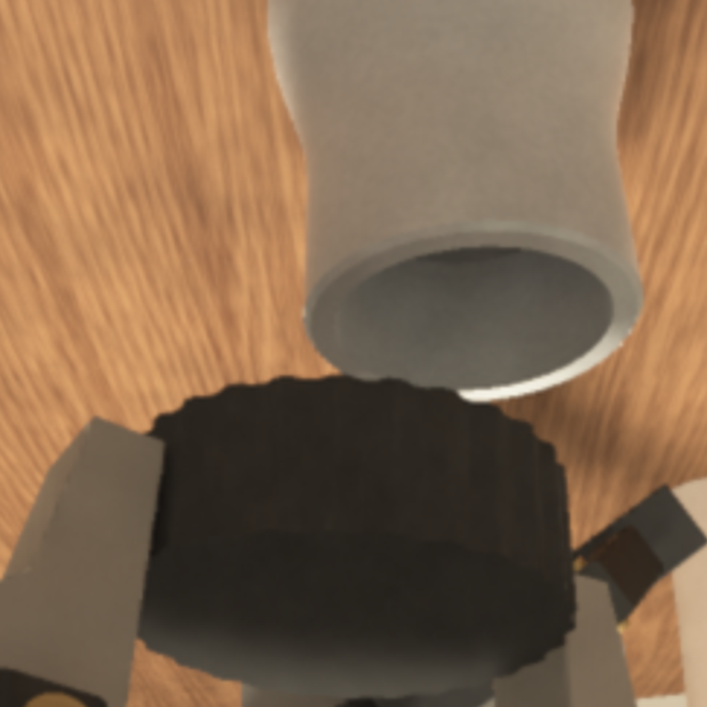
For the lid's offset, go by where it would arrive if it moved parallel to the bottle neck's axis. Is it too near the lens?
No
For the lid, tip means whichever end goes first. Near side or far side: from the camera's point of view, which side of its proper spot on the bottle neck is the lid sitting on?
Far side
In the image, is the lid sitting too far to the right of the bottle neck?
No
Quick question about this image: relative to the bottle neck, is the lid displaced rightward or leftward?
It's displaced leftward.
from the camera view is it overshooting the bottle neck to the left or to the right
to the left
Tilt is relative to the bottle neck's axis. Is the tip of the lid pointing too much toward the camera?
No
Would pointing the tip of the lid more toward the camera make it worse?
No
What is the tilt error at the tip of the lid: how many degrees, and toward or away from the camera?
5° away from the camera
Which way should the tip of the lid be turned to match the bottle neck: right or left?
Left
